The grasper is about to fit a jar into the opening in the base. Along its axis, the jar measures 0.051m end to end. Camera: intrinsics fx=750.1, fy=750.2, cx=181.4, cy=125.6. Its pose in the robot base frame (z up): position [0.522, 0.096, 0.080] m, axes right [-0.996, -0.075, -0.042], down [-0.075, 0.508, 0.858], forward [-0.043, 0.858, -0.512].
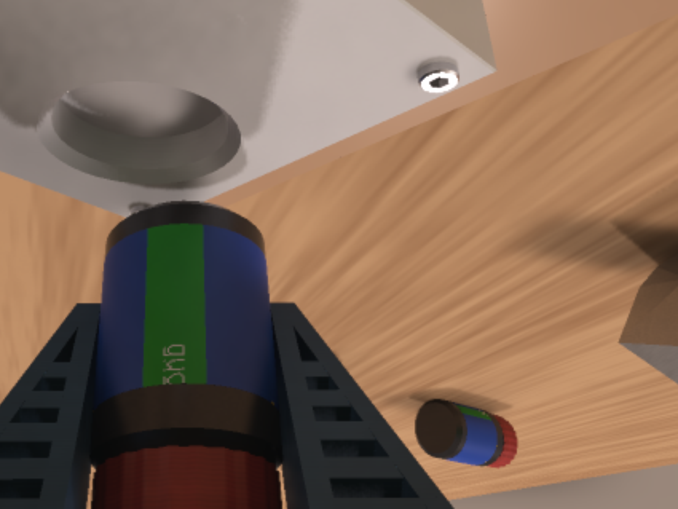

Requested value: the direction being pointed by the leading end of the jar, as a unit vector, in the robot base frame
[0.03, 0.18, -0.98]
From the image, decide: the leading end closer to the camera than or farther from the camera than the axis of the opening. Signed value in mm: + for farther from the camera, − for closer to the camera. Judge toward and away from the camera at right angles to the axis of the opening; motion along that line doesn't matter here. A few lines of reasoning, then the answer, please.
Leading end at [185, 239], opening at [139, 138]
Gap along the axis ≈ 9.7 mm
Pushed straight in, it lands at [187, 188]
Its miss has a component of 47.0 px farther from the camera
Scale that way ≈ 2.76 px/mm
Offset = 47.0 / 2.76 = 17.0 mm
Answer: 17.0
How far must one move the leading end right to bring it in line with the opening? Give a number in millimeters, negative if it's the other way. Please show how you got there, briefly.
Leading end at [185, 239], opening at [139, 138]
Gap along the axis ≈ 9.7 mm
Pushed straight in, it lands at [187, 188]
Its miss has a component of 51.0 px right
Scale that way ≈ 5.91 px/mm
Offset = 51.0 / 5.91 = 8.6 mm
Answer: -8.6
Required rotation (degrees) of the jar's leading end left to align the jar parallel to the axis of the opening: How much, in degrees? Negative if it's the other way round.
-2
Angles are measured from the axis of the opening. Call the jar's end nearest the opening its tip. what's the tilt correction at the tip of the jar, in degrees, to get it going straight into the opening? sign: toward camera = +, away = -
+10°
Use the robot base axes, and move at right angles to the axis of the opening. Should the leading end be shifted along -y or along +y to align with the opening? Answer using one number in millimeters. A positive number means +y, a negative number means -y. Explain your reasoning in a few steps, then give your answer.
Move right ≈ -8.6 mm, along [-1.00, -0.03, 0.00]
Move farther from the camera ≈ -17.0 mm, along [-0.03, 1.00, 0.00]
y: -8.6 × -0.03 + -17.0 × 1.0 = -16.7 mm
Answer: -16.7
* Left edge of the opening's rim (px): [50, 133]
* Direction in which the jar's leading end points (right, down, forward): [0.00, -0.75, 0.66]
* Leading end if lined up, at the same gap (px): [134, 193]
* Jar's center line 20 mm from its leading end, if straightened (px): [180, 357]
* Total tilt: 10°
